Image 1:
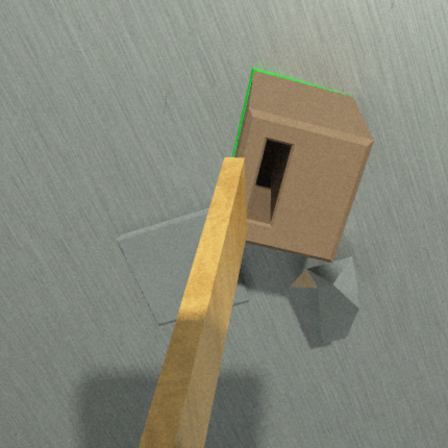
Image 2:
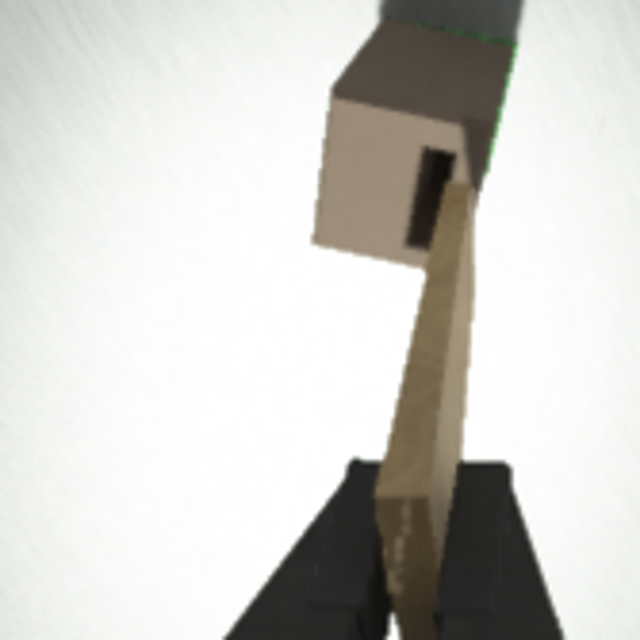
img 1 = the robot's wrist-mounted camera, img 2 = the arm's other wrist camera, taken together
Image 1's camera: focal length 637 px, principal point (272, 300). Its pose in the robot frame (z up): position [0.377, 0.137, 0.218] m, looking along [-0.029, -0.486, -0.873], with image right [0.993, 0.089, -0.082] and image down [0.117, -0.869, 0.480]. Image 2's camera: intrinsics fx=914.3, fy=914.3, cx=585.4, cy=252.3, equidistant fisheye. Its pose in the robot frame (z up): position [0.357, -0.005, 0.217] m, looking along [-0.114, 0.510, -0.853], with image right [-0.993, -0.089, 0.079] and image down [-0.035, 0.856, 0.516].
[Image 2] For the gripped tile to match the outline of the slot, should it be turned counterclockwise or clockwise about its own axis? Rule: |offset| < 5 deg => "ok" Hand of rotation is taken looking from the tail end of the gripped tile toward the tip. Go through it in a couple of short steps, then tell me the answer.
Across its tip, its midline runs from (449, 235) to (474, 234)
Matched to the slot, that would run from (449, 232) to (474, 237)
So it's rolled about 14° counterclockwise
Final answer: Clockwise
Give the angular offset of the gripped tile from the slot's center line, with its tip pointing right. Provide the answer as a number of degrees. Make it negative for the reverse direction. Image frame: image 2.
-1
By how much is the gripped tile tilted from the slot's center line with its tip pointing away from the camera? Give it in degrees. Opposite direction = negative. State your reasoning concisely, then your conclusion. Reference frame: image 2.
If it were straight, the gripped tile would be seen about 30° from end-on
It's seen about 19° from end-on
Its tail end leans 30 - 19 = 11° closer to the camera, so its tip points farther from the camera
Final answer: +11
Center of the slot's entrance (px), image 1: (268, 184)
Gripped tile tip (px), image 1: (236, 195)
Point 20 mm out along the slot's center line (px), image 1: (267, 212)
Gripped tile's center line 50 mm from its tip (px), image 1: (203, 330)
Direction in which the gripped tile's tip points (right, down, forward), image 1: [0.08, -0.64, 0.76]
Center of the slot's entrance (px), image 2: (430, 200)
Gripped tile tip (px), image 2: (462, 235)
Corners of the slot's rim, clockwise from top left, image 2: (423, 146), (456, 153), (436, 251), (405, 244)
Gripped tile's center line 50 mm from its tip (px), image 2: (444, 351)
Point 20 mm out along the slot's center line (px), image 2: (413, 250)
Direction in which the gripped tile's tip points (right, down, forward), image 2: [-0.08, -0.34, 0.94]
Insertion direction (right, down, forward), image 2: [0.00, -0.50, 0.87]
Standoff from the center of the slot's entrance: 11.9 mm
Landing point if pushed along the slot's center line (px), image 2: (469, 206)
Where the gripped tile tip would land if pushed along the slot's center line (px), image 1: (238, 179)
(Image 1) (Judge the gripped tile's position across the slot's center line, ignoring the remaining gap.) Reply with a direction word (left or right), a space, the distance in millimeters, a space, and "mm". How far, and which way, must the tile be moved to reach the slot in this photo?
right 8.0 mm
